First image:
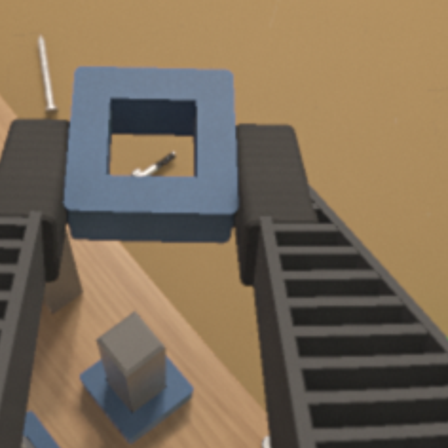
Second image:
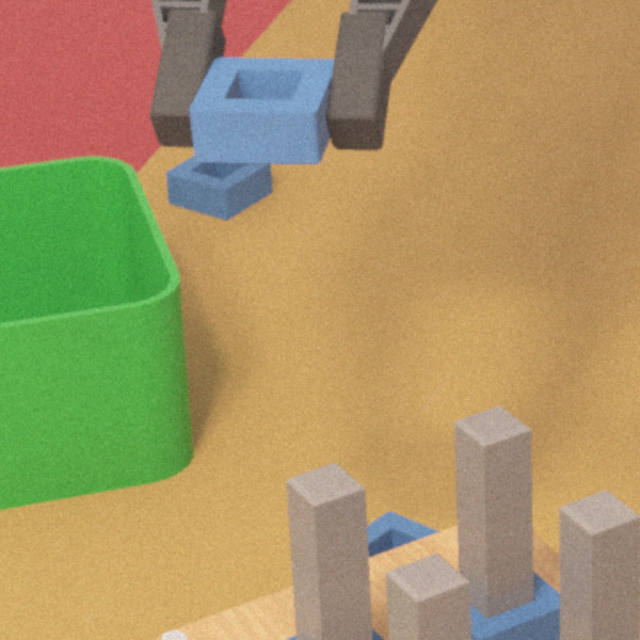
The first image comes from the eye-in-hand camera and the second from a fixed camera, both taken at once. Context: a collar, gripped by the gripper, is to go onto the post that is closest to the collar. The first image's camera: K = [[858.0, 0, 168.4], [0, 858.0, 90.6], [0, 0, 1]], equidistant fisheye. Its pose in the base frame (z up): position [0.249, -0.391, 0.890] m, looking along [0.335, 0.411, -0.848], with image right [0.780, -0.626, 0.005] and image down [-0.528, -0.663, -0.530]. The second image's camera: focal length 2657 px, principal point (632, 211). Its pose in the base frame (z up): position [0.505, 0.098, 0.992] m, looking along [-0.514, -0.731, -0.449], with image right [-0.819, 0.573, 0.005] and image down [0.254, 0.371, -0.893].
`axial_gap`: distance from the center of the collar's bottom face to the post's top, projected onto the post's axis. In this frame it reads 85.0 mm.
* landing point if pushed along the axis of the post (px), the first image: (156, 321)
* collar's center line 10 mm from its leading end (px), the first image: (152, 140)
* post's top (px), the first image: (130, 342)
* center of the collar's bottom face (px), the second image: (269, 136)
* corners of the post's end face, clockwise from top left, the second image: (292, 477), (334, 462), (358, 483), (315, 498)

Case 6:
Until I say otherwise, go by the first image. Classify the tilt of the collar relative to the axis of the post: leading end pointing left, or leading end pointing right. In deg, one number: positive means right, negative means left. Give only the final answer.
-1

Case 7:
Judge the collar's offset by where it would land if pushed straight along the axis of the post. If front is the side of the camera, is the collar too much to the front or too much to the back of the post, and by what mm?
Too much to the back, 5.0 mm.

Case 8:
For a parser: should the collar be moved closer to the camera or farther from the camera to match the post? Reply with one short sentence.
It should be moved closer to the camera.
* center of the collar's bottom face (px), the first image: (151, 171)
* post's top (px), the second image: (325, 480)
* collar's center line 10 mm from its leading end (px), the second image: (265, 91)
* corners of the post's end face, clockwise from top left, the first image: (101, 339), (134, 314), (159, 345), (126, 370)
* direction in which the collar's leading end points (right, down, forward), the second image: [0.02, 0.88, 0.47]
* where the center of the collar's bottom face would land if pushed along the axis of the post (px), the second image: (291, 493)
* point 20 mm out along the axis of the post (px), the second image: (321, 401)

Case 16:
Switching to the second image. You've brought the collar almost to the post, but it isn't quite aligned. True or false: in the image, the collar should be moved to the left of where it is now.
False

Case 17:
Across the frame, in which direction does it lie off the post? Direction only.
left
